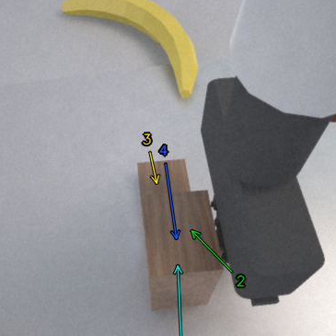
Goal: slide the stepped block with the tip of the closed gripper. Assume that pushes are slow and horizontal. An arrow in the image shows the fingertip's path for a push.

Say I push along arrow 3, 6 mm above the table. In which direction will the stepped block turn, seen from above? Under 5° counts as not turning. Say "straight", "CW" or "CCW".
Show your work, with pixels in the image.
The push goes from [150, 152] to [156, 183].
In the image, it goes mostly down.
The center of mass is at [174, 241]. Projected to the push's height, it's at [173, 255].
The push's line passes through the center of mass.
Pushing down, through the center of mass, slides it with almost no turn.
Answer: straight
